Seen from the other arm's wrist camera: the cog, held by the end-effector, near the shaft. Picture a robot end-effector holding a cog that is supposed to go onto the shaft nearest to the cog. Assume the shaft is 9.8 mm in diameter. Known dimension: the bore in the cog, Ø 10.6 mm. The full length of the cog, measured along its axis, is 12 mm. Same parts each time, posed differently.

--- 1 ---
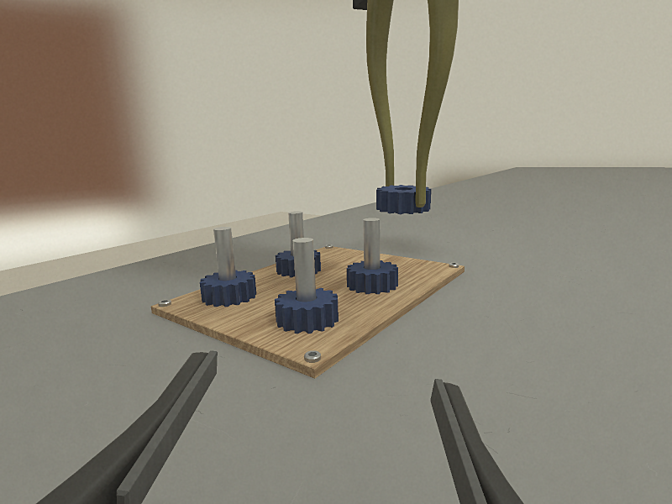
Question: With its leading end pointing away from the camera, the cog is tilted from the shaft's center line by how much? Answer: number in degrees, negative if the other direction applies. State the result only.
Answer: +2.4

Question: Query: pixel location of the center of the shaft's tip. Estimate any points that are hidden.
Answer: (371, 219)

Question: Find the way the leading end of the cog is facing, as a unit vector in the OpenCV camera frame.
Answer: [0.02, 0.96, 0.29]

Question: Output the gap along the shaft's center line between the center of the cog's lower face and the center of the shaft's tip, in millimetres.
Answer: 5.5

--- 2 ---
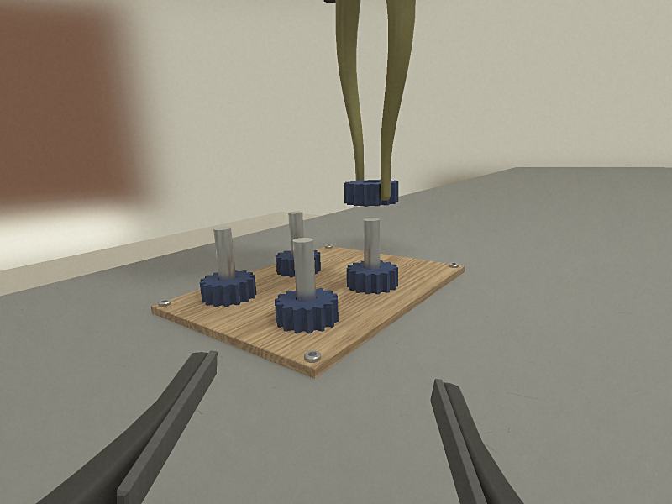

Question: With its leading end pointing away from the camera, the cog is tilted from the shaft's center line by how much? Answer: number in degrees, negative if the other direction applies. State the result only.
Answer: 0.0

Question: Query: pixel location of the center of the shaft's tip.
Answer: (371, 219)

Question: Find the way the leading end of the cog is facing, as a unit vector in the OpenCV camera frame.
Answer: [0.04, 0.97, 0.25]

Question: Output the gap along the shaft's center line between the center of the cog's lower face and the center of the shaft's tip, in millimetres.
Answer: 10.0

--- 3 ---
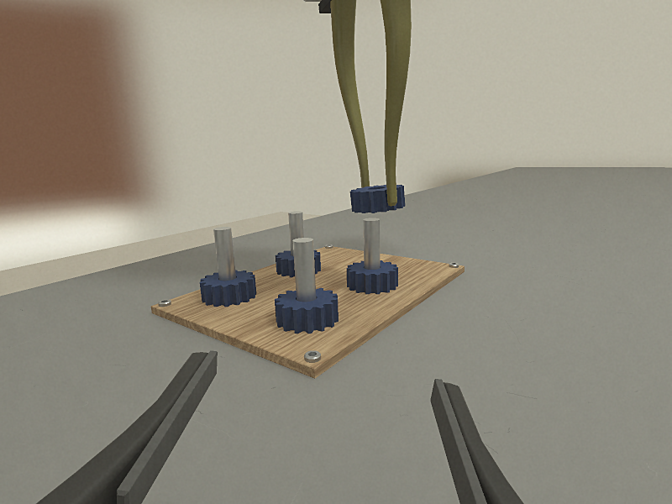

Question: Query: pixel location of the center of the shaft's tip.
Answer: (371, 219)

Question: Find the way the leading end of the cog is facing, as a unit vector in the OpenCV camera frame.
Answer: [0.11, 0.96, 0.25]

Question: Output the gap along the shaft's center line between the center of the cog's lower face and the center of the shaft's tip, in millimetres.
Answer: 6.2

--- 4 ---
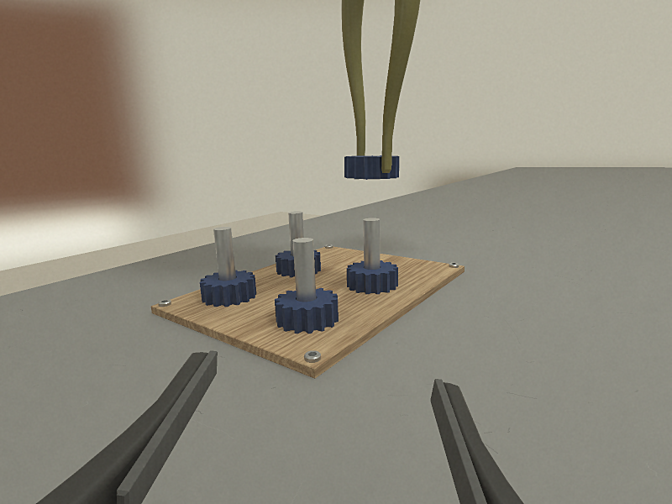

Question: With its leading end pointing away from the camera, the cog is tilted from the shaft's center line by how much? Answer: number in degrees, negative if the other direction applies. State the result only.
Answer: -0.2

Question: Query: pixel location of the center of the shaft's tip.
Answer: (371, 219)

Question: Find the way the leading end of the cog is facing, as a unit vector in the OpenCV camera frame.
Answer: [0.01, 0.97, 0.25]

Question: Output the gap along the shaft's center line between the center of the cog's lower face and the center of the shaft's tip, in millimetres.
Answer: 24.3
